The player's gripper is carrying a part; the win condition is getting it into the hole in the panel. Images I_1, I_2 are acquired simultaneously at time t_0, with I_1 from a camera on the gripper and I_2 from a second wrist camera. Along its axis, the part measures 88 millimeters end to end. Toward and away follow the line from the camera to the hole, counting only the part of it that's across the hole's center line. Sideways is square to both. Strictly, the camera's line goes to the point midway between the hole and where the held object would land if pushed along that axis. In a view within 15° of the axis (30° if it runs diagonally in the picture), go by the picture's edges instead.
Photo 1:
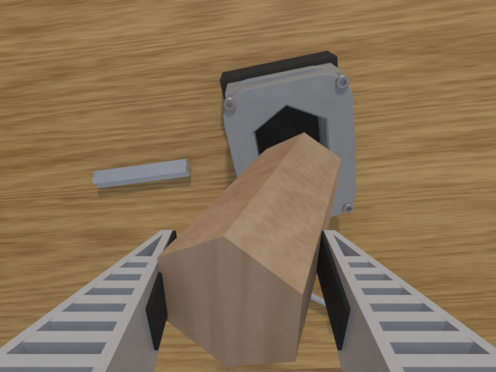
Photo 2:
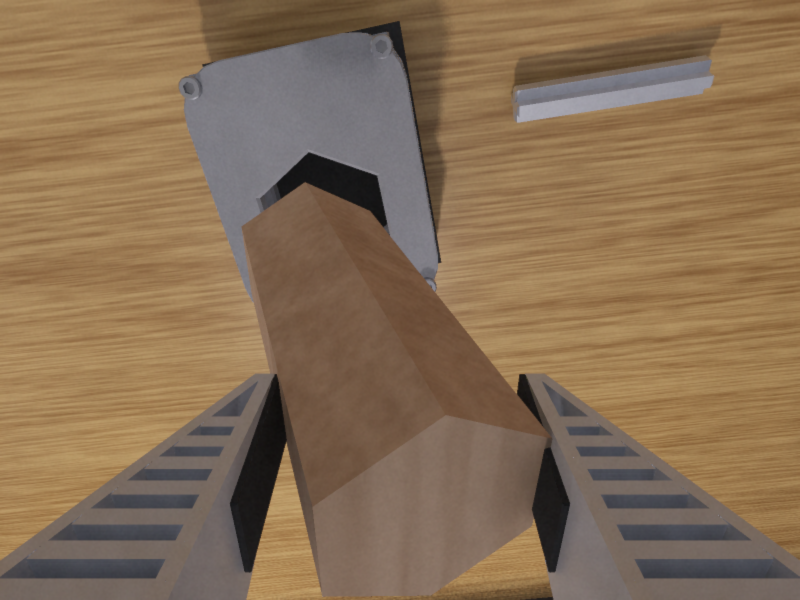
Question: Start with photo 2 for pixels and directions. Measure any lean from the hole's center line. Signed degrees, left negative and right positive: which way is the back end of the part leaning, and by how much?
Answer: +21°

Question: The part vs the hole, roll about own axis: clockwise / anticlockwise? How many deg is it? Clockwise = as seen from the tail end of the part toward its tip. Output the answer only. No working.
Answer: clockwise, 11°

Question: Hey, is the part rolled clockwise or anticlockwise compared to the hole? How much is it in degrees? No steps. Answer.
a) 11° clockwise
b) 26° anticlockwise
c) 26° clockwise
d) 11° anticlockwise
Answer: a

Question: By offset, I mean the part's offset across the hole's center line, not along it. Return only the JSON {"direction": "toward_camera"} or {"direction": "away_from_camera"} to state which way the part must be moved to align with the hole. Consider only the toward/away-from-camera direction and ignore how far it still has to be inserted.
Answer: {"direction": "away_from_camera"}
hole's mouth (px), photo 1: (291, 145)
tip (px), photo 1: (300, 173)
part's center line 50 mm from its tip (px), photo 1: (271, 226)
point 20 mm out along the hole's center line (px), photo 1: (296, 161)
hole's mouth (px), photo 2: (326, 220)
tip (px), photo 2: (310, 252)
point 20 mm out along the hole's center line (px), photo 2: (317, 241)
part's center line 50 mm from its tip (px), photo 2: (361, 358)
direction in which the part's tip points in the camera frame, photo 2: [-0.34, -0.50, 0.80]
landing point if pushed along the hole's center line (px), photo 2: (325, 217)
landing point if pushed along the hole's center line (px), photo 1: (292, 147)
